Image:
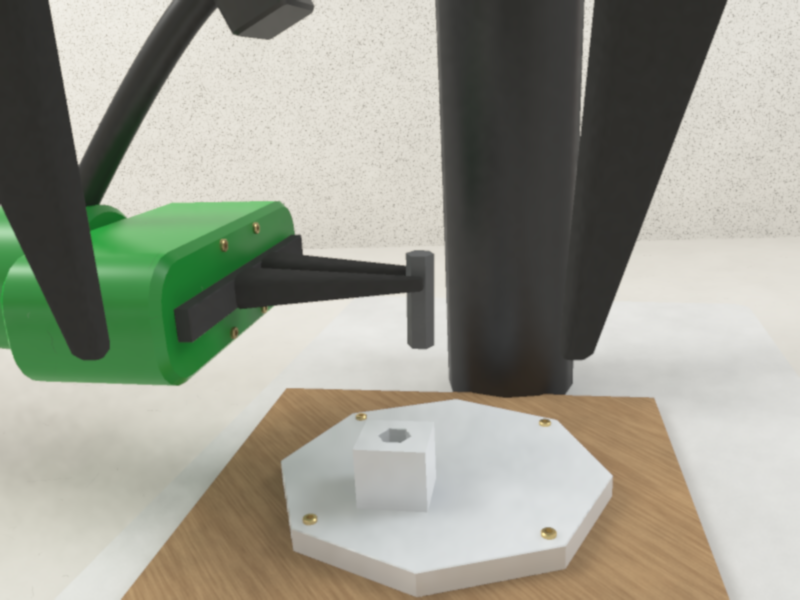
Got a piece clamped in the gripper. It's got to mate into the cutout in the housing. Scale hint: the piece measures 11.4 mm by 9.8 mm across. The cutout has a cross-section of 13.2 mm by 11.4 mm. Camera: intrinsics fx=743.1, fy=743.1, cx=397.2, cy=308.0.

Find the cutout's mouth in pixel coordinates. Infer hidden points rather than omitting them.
[394, 435]

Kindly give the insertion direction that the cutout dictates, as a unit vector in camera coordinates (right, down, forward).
[0.05, 0.95, 0.29]

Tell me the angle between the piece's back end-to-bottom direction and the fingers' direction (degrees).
92°

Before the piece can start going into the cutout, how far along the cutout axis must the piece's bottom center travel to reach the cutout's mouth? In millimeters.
27.5 mm

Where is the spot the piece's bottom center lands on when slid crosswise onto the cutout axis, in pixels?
[391, 369]

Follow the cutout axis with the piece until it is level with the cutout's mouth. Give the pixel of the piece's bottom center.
[423, 406]

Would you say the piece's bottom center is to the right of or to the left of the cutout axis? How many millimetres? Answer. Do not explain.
Right, 12.1 mm

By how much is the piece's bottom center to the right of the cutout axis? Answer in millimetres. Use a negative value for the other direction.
12.1

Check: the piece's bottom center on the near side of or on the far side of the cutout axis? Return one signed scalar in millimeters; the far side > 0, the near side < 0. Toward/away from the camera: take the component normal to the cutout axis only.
25.3

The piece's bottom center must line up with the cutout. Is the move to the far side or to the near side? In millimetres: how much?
Near side, 25.3 mm

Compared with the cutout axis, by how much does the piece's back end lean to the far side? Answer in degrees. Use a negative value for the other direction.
-2
